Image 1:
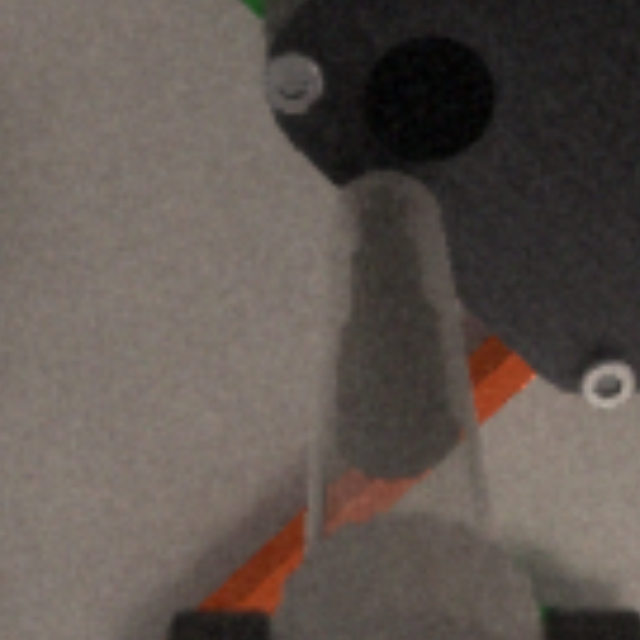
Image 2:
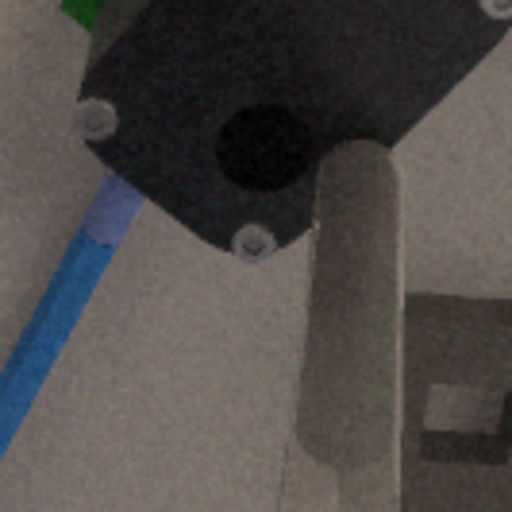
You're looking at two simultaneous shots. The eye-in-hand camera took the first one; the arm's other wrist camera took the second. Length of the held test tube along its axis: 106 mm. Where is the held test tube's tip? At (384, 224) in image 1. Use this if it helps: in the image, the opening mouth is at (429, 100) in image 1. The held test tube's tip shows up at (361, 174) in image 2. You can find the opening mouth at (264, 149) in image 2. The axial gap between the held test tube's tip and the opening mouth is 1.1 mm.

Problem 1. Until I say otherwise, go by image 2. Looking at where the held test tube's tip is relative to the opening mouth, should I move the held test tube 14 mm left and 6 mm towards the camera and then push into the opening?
No. Swing the held test tube's tail end 8 degrees right and 3 degrees towards the camera, pivoting on its tip. Then make that move, and slide it straight in.
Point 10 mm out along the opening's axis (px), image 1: (438, 131)
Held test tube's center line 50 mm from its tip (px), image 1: (392, 380)
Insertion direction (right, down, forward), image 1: [-0.02, -0.42, 0.91]
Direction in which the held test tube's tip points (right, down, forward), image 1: [0.04, -0.30, 0.95]
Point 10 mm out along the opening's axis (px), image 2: (266, 178)
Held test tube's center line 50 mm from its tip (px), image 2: (346, 385)
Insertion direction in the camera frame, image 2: [-0.01, -0.39, 0.92]
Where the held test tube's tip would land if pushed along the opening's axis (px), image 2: (361, 171)
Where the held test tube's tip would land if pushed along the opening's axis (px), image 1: (383, 221)
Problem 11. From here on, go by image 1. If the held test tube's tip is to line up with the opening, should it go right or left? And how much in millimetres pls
Right, 8 mm
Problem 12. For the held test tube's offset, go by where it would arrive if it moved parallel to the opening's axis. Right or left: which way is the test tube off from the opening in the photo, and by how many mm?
Left, 8 mm
